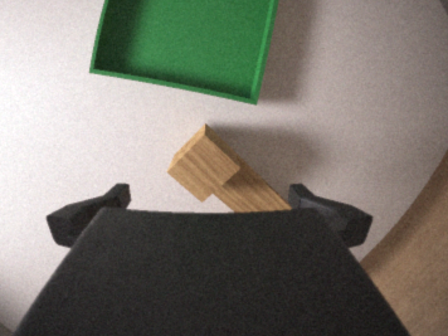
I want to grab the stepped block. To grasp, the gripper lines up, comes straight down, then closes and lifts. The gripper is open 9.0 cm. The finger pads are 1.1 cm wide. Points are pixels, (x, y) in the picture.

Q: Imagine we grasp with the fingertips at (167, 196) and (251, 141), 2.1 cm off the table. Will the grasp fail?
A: No.
